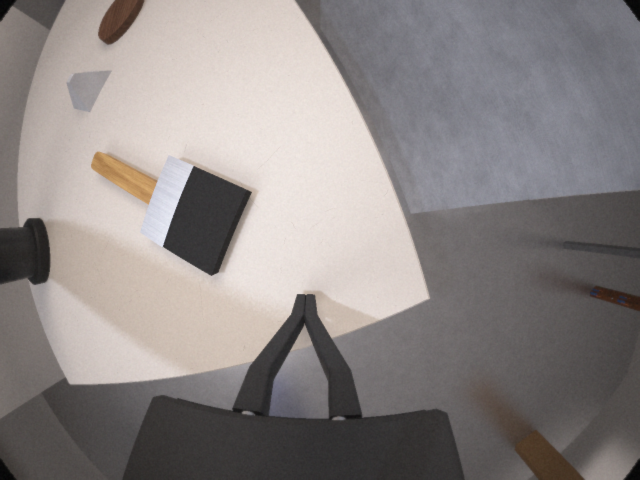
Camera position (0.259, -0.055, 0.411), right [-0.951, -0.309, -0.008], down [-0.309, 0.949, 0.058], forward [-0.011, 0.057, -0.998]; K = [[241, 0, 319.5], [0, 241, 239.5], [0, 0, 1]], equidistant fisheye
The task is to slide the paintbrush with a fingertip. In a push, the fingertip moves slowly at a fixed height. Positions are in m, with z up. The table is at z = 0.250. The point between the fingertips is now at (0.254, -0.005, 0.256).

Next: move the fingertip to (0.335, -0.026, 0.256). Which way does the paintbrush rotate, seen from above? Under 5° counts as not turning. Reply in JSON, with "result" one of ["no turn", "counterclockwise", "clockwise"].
{"result": "no turn"}
